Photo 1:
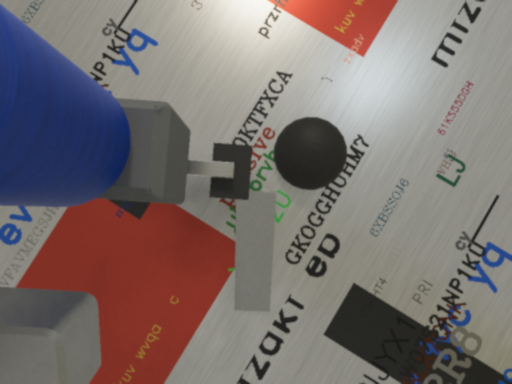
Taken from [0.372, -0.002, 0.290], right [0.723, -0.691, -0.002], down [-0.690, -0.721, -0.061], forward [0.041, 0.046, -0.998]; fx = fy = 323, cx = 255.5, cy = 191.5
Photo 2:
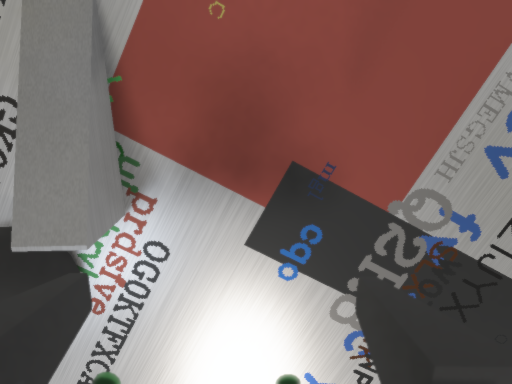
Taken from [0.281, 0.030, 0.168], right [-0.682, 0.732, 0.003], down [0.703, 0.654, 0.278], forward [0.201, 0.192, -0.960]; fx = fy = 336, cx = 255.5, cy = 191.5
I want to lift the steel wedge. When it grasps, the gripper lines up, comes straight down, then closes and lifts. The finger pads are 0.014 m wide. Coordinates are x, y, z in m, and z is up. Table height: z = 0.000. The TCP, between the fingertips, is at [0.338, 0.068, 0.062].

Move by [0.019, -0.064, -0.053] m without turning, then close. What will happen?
It's held firmly, and lifts cleanly.

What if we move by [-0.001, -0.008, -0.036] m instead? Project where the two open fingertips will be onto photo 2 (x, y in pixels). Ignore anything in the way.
[114, 234] and [322, 237]
